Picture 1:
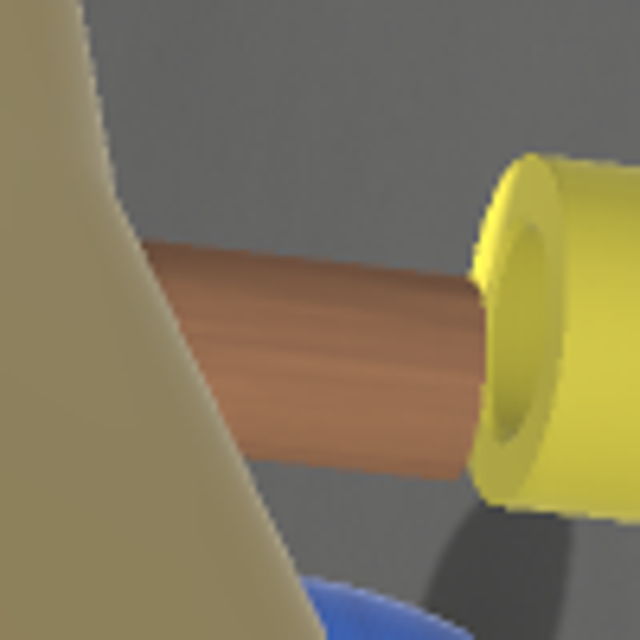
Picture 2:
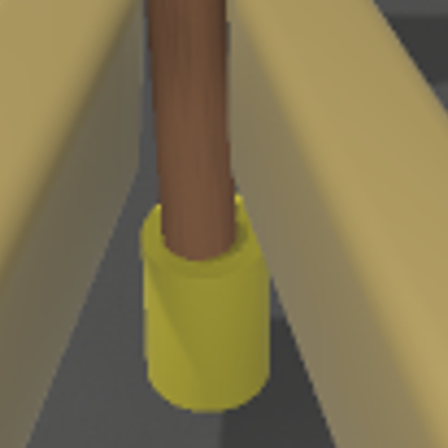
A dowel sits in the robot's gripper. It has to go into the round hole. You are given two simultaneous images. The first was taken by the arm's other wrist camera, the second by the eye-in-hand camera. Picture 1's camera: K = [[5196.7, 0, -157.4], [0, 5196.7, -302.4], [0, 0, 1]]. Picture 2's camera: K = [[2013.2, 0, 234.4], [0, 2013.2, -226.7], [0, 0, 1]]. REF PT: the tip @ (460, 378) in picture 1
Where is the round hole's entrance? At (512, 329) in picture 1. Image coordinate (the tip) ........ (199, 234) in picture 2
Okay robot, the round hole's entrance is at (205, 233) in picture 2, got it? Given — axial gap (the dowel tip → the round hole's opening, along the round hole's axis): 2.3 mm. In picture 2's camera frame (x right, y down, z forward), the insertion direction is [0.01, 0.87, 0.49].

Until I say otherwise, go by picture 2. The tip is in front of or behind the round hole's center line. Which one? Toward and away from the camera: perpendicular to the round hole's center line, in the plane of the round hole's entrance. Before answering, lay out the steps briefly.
Picture 2: tip at (199, 234), round hole at (205, 233)
Picture 1: tip at (460, 378), round hole at (512, 329)
Let g be the gap along the axis, d the offset away from picture 2's camera, and s the offset to the right in picture 2
s ≈ -0.6 mm
In picture 2 it looks -0.2 mm out along the axis: 0.74 g + 0.67 d = -0.2
In picture 1 it looks 1.6 mm out along the axis: 0.96 g + 0.24 d - 0.15 s = 1.6
Solving: g = 2.3 mm, d = -2.8 mm
Answer: in front
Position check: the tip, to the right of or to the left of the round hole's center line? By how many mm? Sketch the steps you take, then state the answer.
Tip at (199, 234), round hole at (205, 233)
Gap along the axis ≈ 2.3 mm
Pushed straight in, it lands at (200, 253)
Its miss has a component of 6.1 px to the left
Scale that way ≈ 10.33 px/mm
Offset = 6.1 / 10.33 = 0.6 mm
Answer: 0.6 mm left
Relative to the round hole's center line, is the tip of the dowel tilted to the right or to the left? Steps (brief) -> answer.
Tip at (199, 234)
20 mm back along its center line: (189, 64)
If it were straight, that would be at (195, 68)
The difference has a component of 5.9 px to the left
At about 11.01 px/mm, that's 5.9 / 11.01 = 0.5 mm
Its tail end leans asin(0.5 / 20) = 1° that way, so its tip points to the right
Answer: right
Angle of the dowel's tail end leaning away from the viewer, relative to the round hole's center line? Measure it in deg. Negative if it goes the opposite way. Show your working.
If it were straight, the dowel would be seen about 48° from end-on
It's seen about 49° from end-on
Its tail end leans 49 - 48 = 1° away from the viewer, so its tip points toward the viewer
Answer: +1
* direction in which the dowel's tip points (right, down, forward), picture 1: [0.99, 0.12, 0.11]
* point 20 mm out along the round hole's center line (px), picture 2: (202, 69)
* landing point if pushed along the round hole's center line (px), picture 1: (523, 386)
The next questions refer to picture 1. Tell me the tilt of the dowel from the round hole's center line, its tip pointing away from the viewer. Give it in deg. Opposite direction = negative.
-2
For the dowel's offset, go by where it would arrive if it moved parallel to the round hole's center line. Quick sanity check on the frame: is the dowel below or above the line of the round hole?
Below
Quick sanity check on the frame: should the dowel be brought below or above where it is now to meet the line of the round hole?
Above
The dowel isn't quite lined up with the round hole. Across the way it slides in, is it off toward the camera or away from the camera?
toward
